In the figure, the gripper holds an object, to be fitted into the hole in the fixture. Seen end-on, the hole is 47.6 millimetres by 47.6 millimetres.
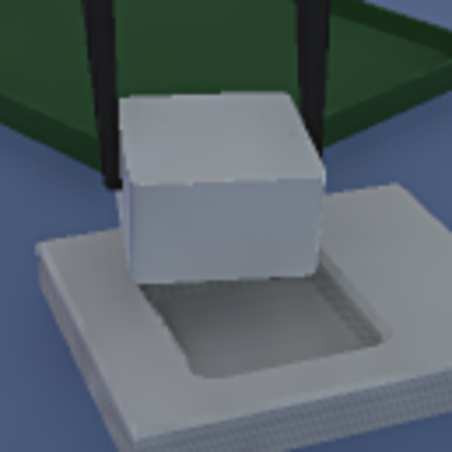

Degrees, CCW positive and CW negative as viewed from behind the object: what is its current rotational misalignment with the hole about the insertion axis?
-12°
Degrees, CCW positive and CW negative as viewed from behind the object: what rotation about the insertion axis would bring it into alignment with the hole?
12°
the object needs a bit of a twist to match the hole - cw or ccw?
ccw
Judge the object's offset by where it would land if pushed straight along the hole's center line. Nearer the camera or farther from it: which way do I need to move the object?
Nearer the camera.
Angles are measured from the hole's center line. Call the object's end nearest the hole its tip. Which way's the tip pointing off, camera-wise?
Away from the camera.
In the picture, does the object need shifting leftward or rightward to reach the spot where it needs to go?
It needs shifting rightward.
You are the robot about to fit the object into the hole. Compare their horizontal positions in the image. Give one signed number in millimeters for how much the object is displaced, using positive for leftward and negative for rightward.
+13 mm
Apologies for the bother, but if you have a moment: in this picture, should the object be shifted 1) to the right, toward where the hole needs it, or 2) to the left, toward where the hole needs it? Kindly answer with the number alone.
1
